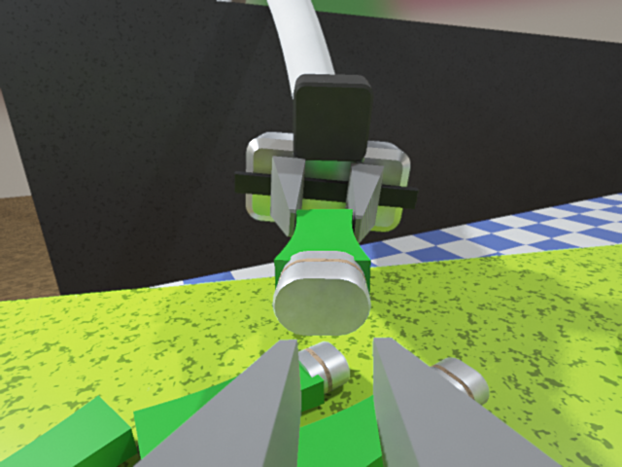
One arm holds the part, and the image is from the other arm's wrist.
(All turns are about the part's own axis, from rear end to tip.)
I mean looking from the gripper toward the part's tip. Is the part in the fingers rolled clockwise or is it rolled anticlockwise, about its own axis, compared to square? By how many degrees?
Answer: clockwise, 6°
